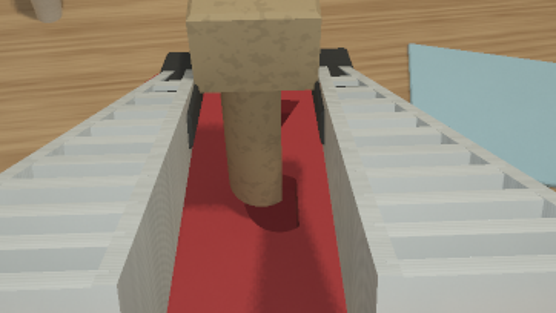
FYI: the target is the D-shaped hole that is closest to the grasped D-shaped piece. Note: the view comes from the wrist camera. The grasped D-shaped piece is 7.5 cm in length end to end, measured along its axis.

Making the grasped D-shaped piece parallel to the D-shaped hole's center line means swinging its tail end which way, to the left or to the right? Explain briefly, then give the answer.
Lower end at (262, 177)
50 mm back along its center line: (257, 57)
If it were straight, that would be at (272, 57)
The difference has a component of 15.4 px to the left
At about 4.14 px/mm, that's 15.4 / 4.14 = 3.7 mm
Its tail end leans asin(3.7 / 50) = 4° that way, so its lower end points to the right
So: right

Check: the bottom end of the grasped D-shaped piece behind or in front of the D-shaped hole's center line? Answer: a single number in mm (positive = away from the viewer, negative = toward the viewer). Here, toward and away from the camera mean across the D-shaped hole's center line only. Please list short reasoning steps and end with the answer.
Lower end at (262, 177), D-shaped hole at (278, 202)
Gap along the axis ≈ 9.4 mm
Pushed straight in, it lands at (260, 195)
Its miss has a component of 4.5 px away from the viewer
Scale that way ≈ 2.84 px/mm
Offset = 4.5 / 2.84 = 1.6 mm
So: +1.6
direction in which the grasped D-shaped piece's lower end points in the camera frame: [0.00, 0.73, 0.68]
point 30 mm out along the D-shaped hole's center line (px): (285, 140)
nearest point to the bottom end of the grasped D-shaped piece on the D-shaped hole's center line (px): (280, 184)
